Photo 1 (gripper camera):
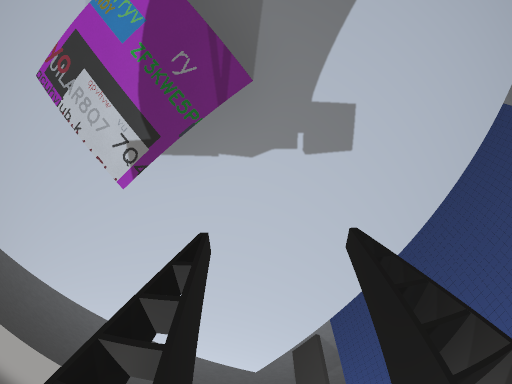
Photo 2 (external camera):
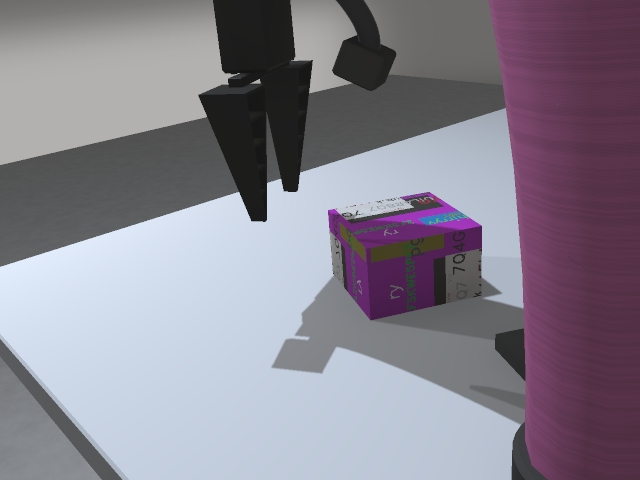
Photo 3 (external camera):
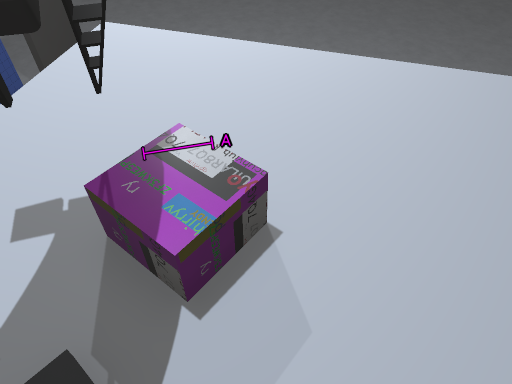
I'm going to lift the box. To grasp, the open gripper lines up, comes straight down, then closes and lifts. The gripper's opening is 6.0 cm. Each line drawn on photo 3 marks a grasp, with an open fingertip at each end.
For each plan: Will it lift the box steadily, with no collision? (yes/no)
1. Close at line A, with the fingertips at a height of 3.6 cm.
no
